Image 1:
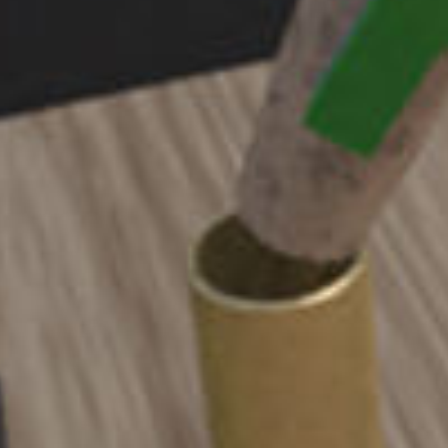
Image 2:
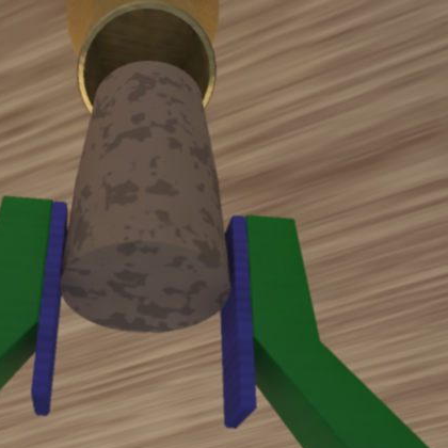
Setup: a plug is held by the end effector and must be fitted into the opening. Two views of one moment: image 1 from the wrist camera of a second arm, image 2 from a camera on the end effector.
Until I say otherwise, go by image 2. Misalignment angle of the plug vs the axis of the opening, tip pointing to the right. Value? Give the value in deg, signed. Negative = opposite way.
1
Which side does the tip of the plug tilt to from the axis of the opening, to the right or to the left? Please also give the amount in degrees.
right, 1 degree
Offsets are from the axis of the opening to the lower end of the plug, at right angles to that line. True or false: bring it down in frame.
False
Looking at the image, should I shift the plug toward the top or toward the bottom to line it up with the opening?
Shift it toward the top of the image.
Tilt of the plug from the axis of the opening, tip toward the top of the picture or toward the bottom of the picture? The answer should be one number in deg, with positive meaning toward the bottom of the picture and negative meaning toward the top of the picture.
-24
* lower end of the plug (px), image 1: (300, 212)
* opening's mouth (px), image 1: (277, 249)
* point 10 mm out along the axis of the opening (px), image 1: (271, 196)
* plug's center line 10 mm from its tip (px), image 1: (323, 163)
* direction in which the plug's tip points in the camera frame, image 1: [-0.40, 0.81, 0.43]
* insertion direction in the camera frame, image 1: [0.01, 0.89, 0.46]
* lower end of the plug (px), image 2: (148, 106)
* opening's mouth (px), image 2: (146, 76)
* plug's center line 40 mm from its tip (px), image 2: (144, 277)
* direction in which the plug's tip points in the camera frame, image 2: [0.04, -0.82, 0.56]
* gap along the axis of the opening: 7 mm
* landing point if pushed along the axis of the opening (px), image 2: (147, 96)
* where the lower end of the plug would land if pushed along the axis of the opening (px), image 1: (303, 247)
